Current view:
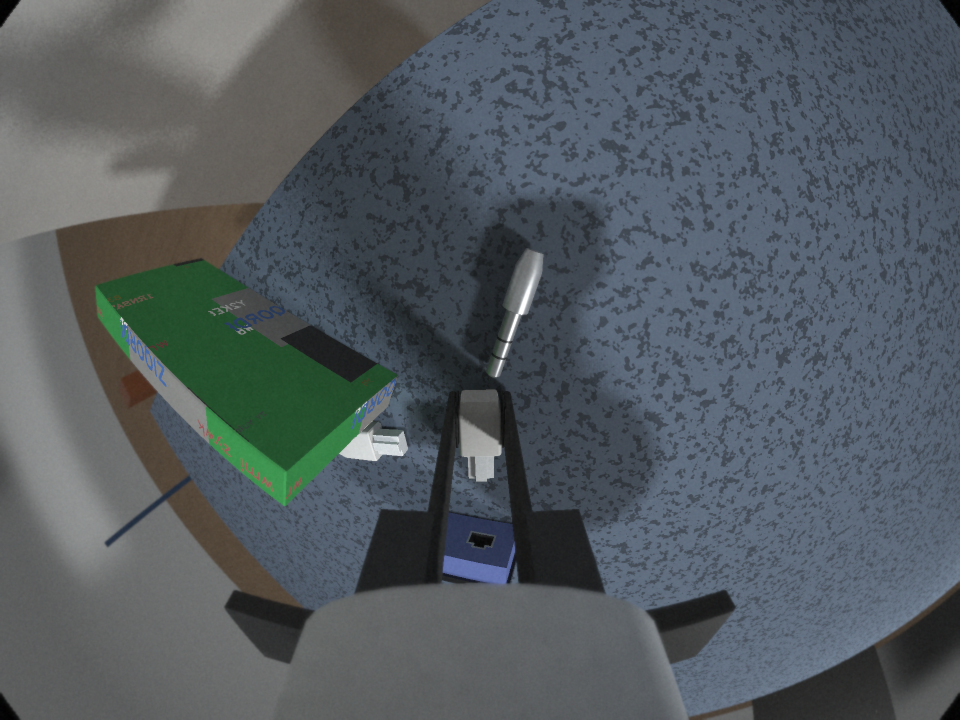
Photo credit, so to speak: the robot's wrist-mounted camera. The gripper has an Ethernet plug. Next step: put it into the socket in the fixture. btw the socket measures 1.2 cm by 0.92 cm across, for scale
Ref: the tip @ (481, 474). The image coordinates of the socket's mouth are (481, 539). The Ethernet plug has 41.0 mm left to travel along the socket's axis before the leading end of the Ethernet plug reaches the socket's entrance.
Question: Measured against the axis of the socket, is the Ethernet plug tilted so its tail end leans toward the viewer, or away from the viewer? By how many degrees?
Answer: 0°
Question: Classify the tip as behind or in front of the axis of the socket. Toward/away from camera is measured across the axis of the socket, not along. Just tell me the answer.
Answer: behind
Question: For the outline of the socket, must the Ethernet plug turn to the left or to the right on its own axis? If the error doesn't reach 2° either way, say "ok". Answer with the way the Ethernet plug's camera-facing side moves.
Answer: left
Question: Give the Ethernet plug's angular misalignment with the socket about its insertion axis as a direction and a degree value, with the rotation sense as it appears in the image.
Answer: anticlockwise 15 deg
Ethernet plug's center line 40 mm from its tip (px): (479, 398)
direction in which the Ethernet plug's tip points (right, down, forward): [0.02, 0.94, 0.35]
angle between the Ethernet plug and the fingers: 88°
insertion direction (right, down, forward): [0.01, 0.93, 0.35]
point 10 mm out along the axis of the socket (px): (481, 526)
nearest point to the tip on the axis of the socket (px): (480, 481)
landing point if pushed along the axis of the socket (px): (481, 532)
